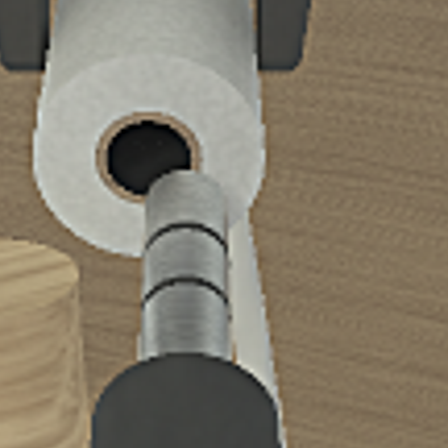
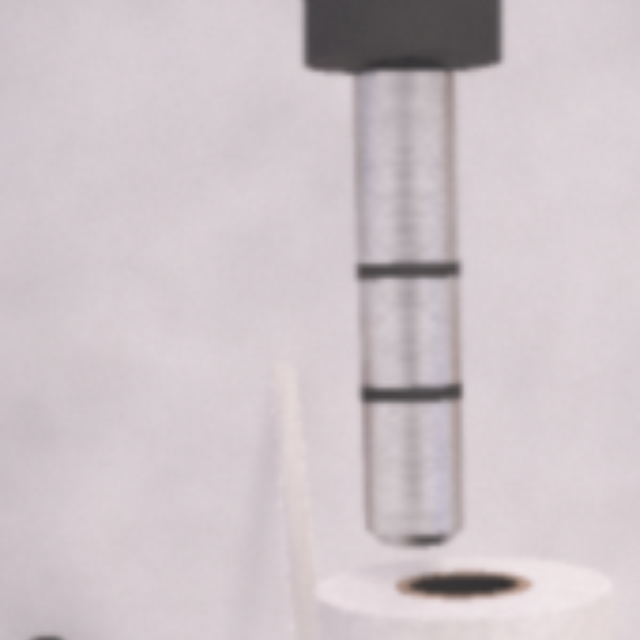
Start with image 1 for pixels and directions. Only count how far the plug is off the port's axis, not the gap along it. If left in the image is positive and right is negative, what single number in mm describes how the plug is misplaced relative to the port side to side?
-3.0 mm
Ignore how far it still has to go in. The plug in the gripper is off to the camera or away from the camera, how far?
Away from the camera, 2.3 mm.
